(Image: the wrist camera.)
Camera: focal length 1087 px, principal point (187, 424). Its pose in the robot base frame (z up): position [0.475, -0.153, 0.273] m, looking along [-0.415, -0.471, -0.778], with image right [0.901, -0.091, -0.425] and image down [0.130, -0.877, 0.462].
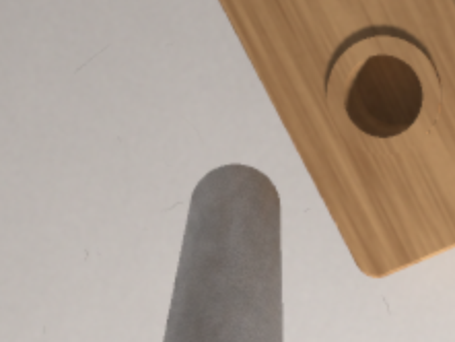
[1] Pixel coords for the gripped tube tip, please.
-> (235, 208)
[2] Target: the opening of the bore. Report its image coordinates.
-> (382, 96)
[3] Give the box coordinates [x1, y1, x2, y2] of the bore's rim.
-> [343, 54, 422, 137]
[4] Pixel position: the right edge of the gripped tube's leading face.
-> (280, 209)
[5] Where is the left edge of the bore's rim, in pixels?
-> (343, 92)
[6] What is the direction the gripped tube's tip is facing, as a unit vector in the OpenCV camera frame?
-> [0.07, -0.51, 0.86]
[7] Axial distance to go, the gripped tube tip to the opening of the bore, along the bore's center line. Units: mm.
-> 75.2 mm
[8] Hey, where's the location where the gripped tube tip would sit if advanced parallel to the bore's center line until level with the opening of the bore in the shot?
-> (362, 108)
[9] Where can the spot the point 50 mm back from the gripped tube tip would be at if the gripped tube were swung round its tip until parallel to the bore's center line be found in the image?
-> (97, 317)
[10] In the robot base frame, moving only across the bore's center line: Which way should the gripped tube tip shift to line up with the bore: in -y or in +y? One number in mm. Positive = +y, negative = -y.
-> +2.6
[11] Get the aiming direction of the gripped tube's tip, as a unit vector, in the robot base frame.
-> [-0.36, 0.04, -0.93]
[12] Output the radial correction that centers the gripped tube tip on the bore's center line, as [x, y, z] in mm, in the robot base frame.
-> [4.8, 2.6, 0.0]
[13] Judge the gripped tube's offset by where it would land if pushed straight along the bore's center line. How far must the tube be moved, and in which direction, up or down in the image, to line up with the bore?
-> 3.1 mm up
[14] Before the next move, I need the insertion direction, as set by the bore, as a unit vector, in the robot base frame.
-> [0.00, 0.00, -1.00]
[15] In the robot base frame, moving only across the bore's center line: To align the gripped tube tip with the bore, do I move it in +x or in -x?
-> +x
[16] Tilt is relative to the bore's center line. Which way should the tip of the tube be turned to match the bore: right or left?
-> Right
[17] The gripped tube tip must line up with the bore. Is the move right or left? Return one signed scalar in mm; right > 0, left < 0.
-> +4.5
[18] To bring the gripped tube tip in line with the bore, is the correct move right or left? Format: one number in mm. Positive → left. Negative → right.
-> -4.5
